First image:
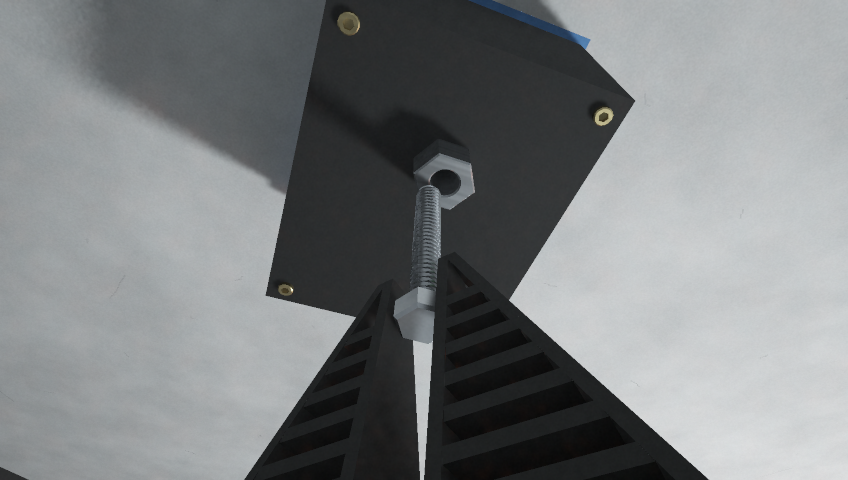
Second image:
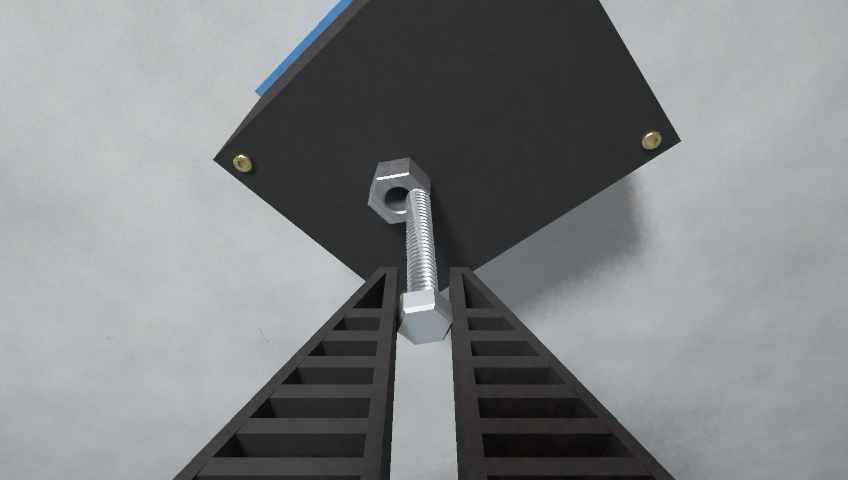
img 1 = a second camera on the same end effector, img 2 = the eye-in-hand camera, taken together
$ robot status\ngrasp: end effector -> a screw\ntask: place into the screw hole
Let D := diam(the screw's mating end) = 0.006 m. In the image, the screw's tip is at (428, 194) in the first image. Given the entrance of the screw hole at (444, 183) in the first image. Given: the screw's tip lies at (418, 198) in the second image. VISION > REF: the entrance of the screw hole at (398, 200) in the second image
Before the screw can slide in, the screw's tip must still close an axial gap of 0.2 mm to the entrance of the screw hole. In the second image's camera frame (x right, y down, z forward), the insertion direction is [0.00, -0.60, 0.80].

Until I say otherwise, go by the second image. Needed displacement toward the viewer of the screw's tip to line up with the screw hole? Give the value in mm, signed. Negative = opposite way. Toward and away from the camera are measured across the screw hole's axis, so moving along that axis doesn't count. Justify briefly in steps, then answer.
The second image: tip at (418, 198), screw hole at (398, 200)
The first image: tip at (428, 194), screw hole at (444, 183)
Let g be the gap along the axis, d the offset away from the second image's camera, and s the offset to the right in the second image
s ≈ 4.7 mm
In the second image it looks -0.9 mm out along the axis: 0.53 g + 0.85 d - 0.03 s = -0.9
In the first image it looks 2.4 mm out along the axis: 0.5 g - 0.81 d + 0.31 s = 2.4
Solving: g = 0.2 mm, d = -1.0 mm
Final answer: -1.0
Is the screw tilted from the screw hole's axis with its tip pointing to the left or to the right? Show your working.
Tip at (418, 198)
30 mm back along its center line: (422, 280)
If it were straight, that would be at (416, 280)
The difference has a component of 5.6 px to the right
At about 5.18 px/mm, that's 5.6 / 5.18 = 1.1 mm
Its tail end leans asin(1.1 / 30) = 2° that way, so its tip points to the left
Final answer: left
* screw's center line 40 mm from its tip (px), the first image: (423, 317)
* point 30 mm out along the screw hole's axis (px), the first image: (450, 263)
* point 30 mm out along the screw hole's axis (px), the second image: (392, 282)
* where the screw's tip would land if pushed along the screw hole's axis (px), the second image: (418, 197)
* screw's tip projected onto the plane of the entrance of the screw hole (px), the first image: (428, 194)
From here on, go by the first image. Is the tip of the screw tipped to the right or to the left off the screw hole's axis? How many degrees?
right, 2°
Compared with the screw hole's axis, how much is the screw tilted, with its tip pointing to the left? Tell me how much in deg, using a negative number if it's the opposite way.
-2
